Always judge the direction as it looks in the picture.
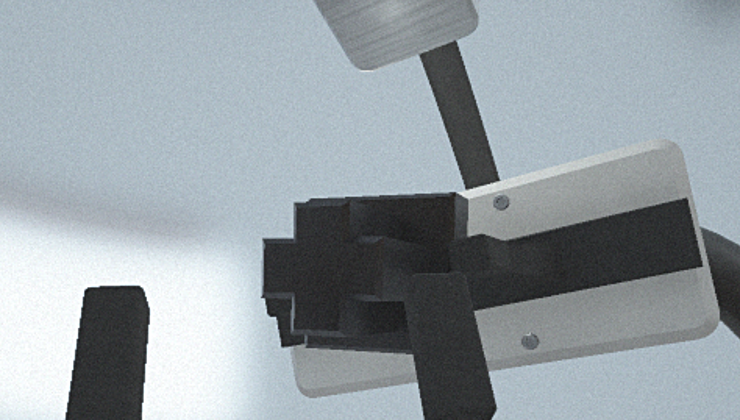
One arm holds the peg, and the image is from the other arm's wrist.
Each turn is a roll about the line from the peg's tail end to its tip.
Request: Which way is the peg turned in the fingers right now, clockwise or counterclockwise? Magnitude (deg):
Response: clockwise, 12.8°
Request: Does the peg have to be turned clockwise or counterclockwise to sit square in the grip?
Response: counterclockwise
